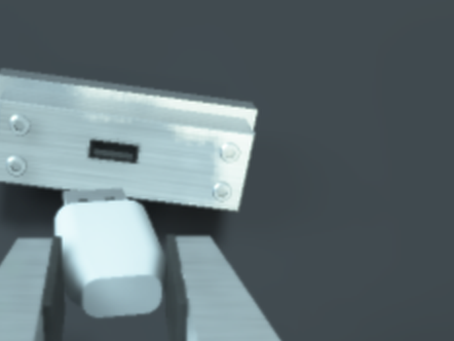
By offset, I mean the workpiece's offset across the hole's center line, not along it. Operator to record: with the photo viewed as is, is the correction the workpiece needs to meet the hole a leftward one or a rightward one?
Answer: Rightward

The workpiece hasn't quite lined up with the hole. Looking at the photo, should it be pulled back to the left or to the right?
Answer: It should be pulled back to the right.

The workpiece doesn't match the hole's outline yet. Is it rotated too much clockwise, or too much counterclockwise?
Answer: It's rotated too much counterclockwise.

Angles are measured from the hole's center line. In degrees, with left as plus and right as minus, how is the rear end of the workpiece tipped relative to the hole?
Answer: -8°

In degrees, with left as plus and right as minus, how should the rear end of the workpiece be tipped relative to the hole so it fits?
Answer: +8°

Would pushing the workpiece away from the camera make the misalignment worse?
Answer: No

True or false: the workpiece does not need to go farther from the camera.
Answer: False

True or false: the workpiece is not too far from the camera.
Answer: True
